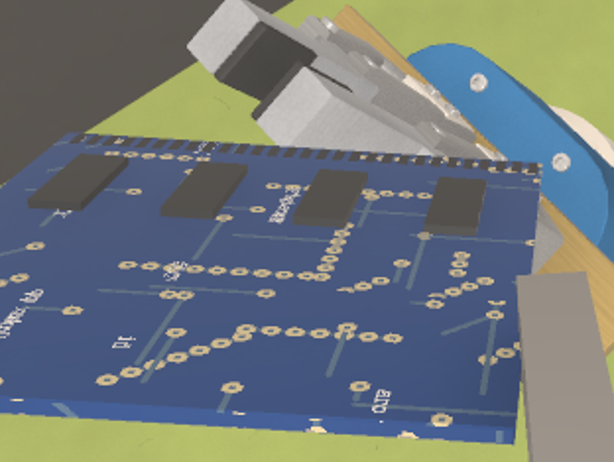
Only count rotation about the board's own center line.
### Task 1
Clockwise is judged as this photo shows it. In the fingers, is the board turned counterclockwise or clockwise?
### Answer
clockwise

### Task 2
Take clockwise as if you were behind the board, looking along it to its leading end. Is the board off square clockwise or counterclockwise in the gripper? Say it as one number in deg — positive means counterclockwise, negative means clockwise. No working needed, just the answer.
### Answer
-5

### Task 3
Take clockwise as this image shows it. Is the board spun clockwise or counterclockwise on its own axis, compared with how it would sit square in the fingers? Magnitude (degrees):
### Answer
clockwise, 5°
